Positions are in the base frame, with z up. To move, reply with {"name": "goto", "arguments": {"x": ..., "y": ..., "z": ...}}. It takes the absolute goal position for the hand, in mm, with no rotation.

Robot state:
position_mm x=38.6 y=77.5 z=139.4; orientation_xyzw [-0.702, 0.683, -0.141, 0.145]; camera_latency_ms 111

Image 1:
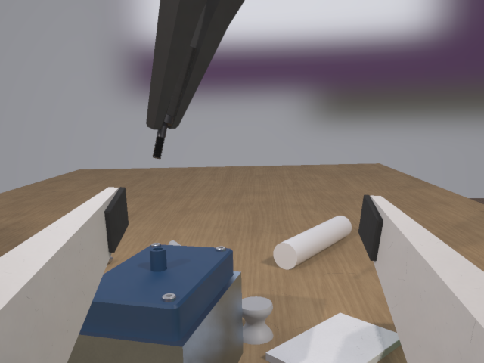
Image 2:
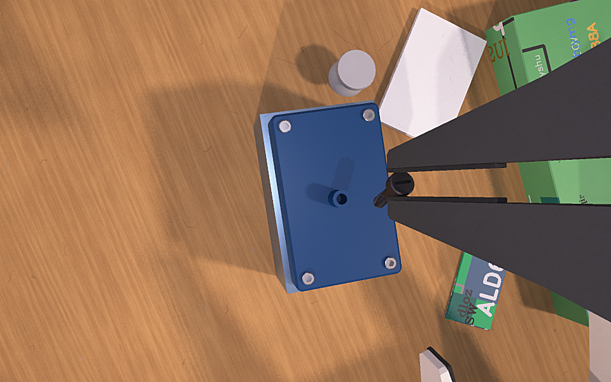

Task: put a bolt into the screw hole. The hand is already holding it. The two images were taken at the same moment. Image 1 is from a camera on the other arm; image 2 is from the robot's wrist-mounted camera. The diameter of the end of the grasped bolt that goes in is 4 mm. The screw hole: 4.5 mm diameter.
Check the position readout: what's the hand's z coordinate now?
139.4

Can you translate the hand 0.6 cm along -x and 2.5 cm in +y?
{"name": "goto", "arguments": {"x": 32.6, "y": 102.5, "z": 139.4}}
